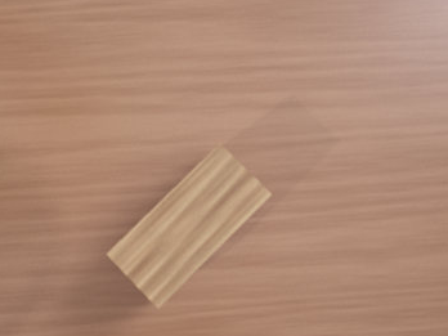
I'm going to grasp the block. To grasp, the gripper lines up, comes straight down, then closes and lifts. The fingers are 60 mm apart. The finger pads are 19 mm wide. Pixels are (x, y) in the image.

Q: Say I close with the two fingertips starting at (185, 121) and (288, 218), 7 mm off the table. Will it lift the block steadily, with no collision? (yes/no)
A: yes
